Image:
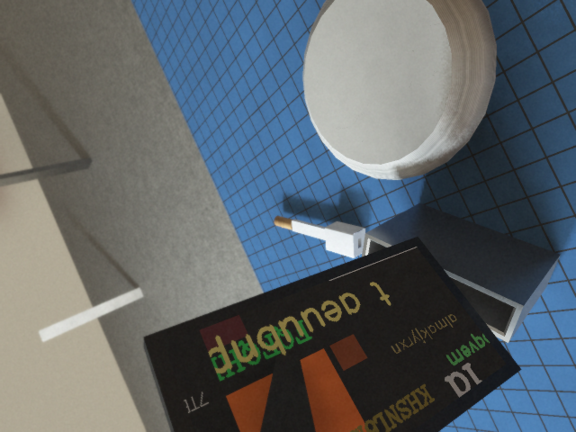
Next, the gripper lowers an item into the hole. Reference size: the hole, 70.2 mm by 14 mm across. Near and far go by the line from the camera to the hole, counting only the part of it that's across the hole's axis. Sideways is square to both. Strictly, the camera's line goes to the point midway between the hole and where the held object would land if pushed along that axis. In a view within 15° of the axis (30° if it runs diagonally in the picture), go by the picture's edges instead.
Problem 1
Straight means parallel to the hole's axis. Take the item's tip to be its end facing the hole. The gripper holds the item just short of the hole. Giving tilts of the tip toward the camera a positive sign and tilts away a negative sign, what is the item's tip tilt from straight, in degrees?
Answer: +6°
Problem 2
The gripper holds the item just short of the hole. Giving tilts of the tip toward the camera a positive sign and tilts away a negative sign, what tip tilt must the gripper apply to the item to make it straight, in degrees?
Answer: -6°
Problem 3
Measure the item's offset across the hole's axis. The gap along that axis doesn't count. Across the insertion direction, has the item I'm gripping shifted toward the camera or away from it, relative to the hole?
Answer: It has shifted toward the camera.
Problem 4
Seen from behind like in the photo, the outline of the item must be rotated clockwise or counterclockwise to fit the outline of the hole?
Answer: counterclockwise
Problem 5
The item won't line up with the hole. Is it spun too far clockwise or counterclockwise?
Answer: It's spun 27° too far clockwise.
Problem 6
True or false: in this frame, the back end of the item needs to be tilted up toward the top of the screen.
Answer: False
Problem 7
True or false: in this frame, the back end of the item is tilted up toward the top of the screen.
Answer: True
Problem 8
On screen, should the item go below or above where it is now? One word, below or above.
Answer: above
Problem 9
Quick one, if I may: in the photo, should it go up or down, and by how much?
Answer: Up, 14.2 mm
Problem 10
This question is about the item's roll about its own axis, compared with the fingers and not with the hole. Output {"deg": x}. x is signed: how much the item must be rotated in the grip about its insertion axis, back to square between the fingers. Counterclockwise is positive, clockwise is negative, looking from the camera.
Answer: {"deg": 30}
